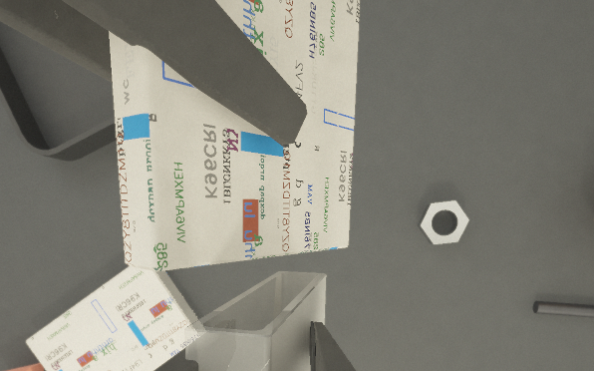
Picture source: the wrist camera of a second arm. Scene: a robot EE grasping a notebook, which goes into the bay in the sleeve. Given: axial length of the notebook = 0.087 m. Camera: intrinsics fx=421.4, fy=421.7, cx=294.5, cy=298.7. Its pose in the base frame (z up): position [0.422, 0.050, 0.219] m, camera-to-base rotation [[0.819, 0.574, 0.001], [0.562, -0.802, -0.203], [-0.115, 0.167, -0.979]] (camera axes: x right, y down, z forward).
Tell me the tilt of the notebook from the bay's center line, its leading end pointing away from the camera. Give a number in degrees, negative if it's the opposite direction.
0

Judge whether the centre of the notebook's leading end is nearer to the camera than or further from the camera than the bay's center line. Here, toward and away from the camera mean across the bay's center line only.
nearer

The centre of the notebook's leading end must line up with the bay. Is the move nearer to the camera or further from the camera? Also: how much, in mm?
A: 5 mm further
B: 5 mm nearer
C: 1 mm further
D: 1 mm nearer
A

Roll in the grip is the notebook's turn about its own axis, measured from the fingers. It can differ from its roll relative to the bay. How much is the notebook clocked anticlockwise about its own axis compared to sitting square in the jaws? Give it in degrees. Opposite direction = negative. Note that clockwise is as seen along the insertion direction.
+17

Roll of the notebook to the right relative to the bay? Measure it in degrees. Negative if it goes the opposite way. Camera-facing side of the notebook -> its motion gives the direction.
-27

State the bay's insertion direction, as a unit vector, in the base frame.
[0.54, -0.84, -0.05]

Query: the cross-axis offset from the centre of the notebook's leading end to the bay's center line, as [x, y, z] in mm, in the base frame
[2.8, 2.2, -5.8]

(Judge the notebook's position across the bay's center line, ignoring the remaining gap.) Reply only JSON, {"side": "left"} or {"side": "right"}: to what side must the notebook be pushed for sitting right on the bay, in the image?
{"side": "right"}

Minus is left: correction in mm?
4 mm
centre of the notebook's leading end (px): (260, 254)
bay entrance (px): (275, 292)
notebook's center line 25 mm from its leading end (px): (260, 159)
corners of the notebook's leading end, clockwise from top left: (125, 266), (321, 244), (347, 247), (154, 271)
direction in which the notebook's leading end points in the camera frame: [-0.02, 0.97, 0.22]
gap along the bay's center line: 12 mm
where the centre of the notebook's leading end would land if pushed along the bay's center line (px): (260, 296)
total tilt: 0°
